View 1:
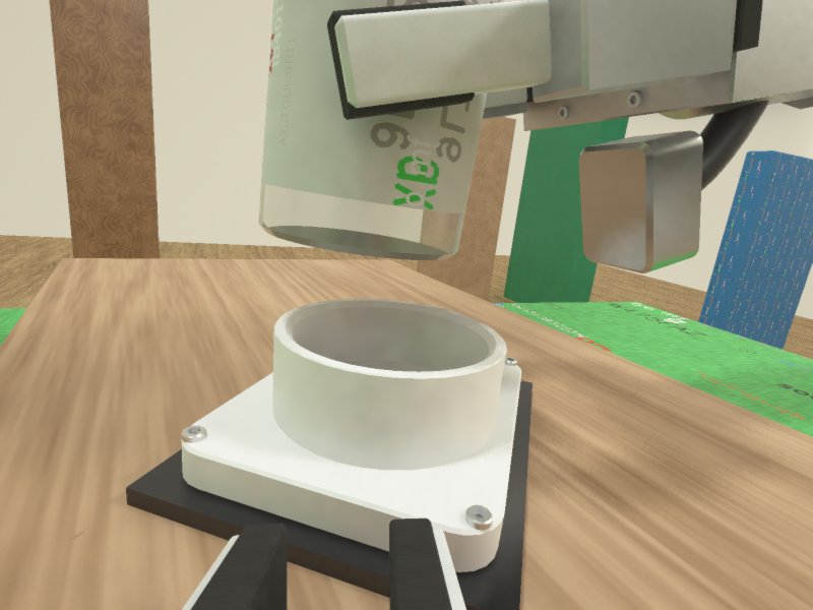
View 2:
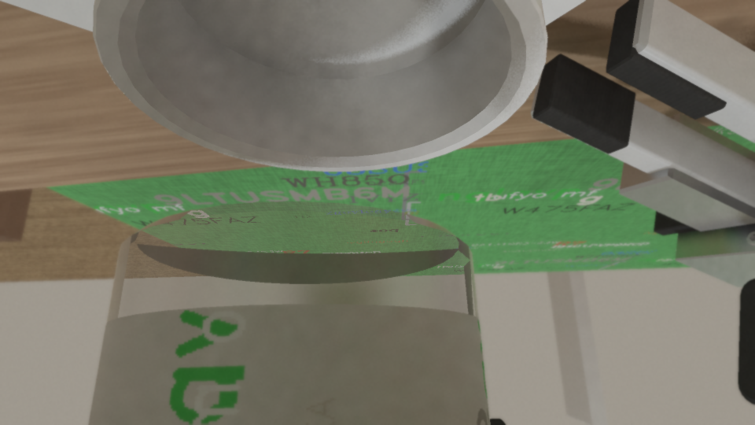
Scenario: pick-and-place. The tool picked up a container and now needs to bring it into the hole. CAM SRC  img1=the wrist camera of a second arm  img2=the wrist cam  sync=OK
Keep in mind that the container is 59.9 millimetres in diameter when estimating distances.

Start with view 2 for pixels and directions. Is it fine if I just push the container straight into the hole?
Not yet. Swing the container's tail end 3° away from the camera, pivoting on its leading end. Shift the container 4.2 mm right and 11.8 mm toward the camera. Then guide it straight in.
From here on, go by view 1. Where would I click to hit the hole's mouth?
[392, 328]
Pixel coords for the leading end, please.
[360, 241]
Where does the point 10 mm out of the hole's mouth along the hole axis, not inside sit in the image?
[395, 298]
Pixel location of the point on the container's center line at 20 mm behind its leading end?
[368, 173]
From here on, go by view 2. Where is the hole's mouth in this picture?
[331, 95]
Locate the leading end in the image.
[306, 255]
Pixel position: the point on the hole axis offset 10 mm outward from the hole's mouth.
[331, 147]
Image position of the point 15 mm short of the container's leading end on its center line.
[303, 340]
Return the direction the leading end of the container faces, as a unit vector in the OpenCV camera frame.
[-0.03, -0.94, 0.34]
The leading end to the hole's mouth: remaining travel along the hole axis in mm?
26.6 mm
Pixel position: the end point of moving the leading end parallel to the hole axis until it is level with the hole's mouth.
[308, 126]
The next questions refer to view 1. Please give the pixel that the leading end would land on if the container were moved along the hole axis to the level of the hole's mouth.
[354, 323]
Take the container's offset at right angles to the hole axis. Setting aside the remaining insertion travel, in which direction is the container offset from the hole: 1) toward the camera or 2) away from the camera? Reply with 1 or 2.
2
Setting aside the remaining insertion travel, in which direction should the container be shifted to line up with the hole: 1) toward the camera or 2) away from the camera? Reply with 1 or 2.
1
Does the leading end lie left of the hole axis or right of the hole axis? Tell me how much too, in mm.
12.3 mm left
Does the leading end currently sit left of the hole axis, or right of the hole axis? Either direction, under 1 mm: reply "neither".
left
